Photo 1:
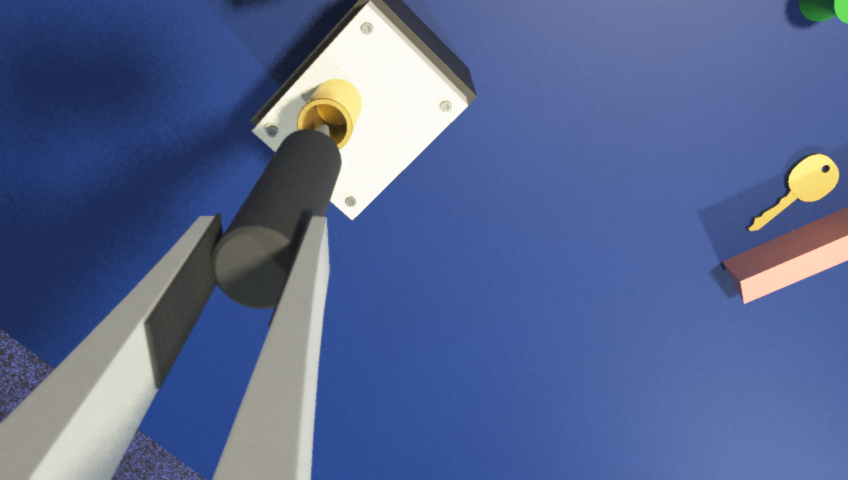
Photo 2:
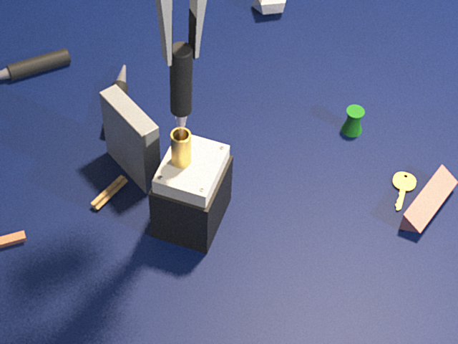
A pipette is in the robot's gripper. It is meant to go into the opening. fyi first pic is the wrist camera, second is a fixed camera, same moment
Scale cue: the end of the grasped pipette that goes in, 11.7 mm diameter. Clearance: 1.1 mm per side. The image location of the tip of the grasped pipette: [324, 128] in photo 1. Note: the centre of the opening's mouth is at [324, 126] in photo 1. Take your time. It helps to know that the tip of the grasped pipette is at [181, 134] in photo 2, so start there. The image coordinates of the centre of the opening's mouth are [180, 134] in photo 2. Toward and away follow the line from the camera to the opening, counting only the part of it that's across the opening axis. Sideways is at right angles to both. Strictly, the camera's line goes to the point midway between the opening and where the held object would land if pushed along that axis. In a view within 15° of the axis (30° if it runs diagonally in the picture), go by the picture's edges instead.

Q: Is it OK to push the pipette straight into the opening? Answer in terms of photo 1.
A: Yes. It's lined up and straight, so push it straight in.

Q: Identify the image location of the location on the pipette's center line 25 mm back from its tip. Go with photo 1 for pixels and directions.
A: [313, 152]

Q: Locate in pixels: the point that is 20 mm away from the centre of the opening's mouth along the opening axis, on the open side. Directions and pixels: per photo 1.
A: [315, 142]

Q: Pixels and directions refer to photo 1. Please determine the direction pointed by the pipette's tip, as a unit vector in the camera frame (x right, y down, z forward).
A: [0.01, -0.41, 0.91]

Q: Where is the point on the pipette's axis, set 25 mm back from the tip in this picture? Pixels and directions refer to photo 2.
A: [181, 114]

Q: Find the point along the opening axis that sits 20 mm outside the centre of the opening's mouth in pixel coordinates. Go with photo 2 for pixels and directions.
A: [180, 118]

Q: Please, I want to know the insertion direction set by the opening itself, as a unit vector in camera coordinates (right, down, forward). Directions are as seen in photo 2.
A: [-0.03, 0.63, 0.78]

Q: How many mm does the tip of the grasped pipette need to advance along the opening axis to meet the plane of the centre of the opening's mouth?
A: 0.2 mm

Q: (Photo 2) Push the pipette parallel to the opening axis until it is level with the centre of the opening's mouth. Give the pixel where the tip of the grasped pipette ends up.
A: [181, 135]

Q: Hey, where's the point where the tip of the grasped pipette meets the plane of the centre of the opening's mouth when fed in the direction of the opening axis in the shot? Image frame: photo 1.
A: [324, 128]

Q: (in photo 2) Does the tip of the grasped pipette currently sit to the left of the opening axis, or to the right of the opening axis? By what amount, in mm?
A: 0.3 mm right
